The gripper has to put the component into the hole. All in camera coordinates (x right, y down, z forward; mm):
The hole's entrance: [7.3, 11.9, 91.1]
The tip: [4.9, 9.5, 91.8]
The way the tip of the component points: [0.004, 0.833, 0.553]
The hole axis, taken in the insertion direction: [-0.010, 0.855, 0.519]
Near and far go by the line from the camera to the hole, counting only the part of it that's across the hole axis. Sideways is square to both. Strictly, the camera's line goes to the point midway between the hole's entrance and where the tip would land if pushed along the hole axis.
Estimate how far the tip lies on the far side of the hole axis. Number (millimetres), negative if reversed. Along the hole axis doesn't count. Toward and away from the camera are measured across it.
2

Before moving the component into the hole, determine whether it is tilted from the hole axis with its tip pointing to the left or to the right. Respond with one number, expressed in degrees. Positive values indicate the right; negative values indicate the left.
1

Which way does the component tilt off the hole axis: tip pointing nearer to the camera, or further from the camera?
further

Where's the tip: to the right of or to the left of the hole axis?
left
